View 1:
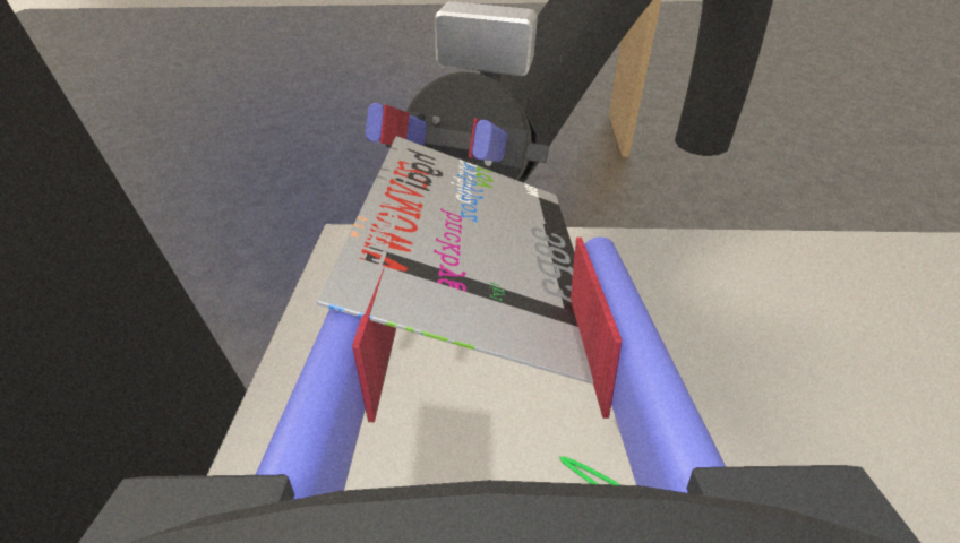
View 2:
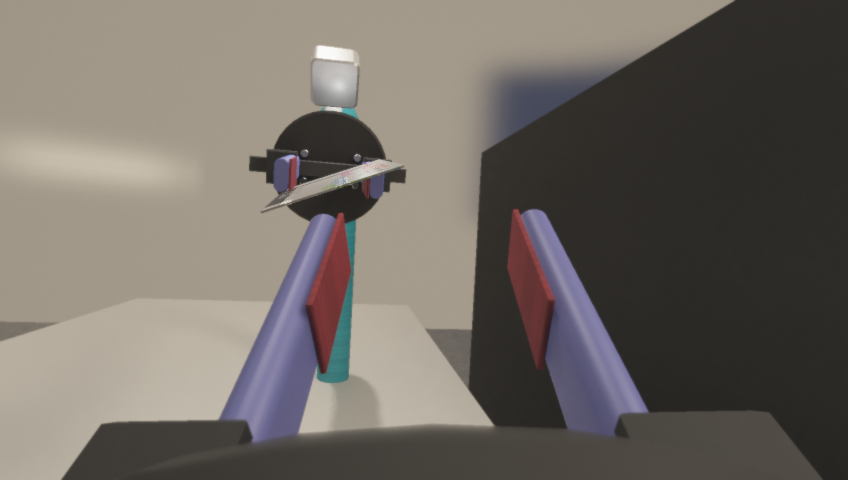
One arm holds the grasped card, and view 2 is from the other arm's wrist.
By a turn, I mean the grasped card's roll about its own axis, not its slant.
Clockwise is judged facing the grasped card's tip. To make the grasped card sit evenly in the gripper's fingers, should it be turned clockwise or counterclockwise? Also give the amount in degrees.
clockwise, 22°

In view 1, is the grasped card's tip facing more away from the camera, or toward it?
away
